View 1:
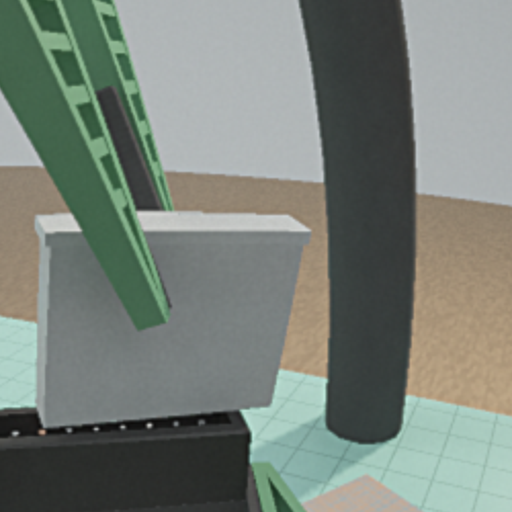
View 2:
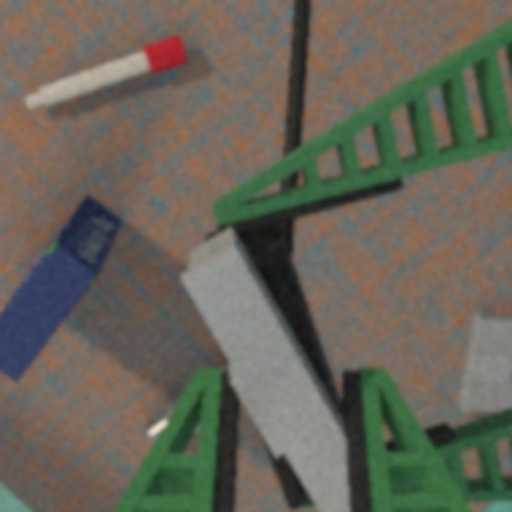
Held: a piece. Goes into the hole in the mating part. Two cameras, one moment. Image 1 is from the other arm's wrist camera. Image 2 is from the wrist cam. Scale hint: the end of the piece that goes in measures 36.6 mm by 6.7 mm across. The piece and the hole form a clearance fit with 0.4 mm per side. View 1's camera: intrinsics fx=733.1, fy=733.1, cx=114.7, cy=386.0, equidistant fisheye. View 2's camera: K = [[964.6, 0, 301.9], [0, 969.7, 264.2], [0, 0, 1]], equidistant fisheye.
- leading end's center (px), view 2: (273, 345)
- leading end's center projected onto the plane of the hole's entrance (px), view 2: (273, 340)
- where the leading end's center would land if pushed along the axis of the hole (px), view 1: (156, 418)
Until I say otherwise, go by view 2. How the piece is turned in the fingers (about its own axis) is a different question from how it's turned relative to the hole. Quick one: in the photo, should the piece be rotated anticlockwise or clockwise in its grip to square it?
It should be rotated clockwise in its grip.
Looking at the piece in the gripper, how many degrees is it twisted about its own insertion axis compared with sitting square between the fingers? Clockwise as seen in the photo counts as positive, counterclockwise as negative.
-29°
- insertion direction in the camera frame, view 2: [-0.05, -0.25, 0.97]
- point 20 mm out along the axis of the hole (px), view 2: (289, 439)
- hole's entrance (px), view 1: (109, 419)
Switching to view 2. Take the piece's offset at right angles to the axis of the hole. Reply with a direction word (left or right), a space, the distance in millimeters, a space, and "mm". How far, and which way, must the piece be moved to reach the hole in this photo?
right 1.3 mm
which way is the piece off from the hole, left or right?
left
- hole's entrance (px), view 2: (284, 384)
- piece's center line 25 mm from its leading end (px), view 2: (285, 390)
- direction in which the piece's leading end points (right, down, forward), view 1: [-0.08, 0.86, 0.51]
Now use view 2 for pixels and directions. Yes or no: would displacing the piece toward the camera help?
No
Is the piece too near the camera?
Yes
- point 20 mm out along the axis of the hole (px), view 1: (106, 297)
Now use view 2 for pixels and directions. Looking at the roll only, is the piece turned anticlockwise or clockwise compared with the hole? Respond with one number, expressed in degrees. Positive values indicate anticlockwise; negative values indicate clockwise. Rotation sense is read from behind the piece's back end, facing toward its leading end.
10
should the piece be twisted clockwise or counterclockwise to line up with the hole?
clockwise
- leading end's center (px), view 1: (156, 406)
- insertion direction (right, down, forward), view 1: [0.02, 0.89, 0.45]
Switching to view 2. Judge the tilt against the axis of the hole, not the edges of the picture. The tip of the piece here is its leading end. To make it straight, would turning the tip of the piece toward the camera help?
Yes
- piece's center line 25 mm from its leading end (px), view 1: (174, 253)
